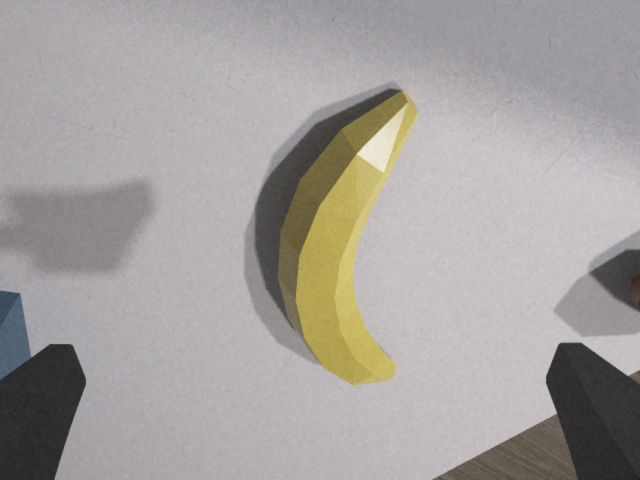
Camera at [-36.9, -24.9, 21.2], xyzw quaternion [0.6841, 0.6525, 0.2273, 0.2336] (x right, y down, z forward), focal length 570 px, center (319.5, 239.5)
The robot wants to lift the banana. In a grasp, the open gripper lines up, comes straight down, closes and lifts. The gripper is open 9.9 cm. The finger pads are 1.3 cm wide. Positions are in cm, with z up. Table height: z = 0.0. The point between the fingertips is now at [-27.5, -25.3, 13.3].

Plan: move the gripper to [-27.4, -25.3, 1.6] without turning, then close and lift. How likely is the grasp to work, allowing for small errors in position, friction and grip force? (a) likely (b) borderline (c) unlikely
c

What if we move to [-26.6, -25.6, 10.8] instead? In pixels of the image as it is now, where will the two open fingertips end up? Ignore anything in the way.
[110, 308] and [500, 307]

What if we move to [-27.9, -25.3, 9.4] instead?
[125, 234] and [505, 233]
